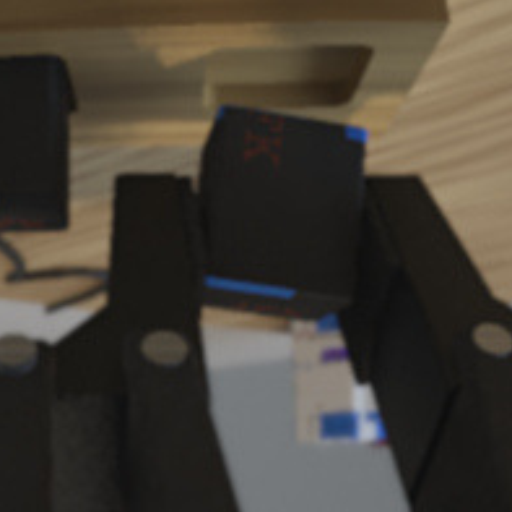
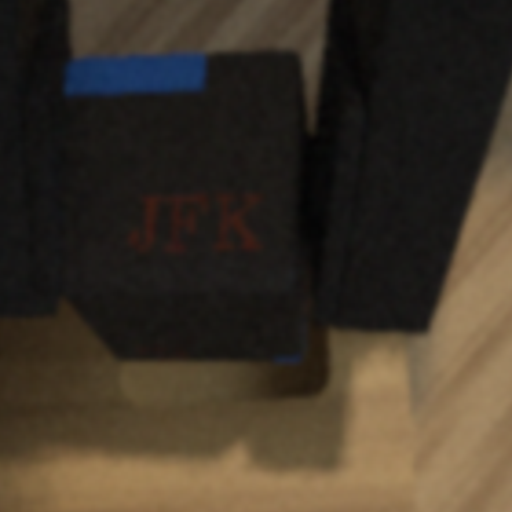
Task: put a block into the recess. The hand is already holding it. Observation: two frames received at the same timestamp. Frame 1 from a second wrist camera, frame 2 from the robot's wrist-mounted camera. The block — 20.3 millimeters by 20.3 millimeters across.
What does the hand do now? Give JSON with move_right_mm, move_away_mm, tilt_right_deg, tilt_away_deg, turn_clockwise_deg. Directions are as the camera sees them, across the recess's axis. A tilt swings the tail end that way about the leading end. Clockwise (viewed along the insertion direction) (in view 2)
{"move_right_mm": 1.6, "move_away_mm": -0.5, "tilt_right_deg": 9, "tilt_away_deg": 2, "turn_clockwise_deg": -6}

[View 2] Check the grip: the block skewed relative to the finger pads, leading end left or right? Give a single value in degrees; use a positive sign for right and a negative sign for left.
9
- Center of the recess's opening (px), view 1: (284, 79)
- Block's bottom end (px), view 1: (280, 139)
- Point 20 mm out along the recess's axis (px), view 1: (295, 214)
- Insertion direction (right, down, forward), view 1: [0.00, -0.97, 0.24]
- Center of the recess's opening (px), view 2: (222, 298)
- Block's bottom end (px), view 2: (211, 263)
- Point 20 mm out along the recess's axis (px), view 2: (231, 233)
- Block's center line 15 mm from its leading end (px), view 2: (190, 210)
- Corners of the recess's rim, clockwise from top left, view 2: (111, 199), (320, 186), (332, 396), (124, 409)
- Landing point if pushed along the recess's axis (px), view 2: (208, 292)
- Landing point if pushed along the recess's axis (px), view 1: (275, 77)

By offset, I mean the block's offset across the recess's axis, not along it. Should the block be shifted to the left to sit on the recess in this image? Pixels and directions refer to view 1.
No

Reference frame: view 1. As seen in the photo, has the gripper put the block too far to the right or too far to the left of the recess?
It has put it too far to the left.
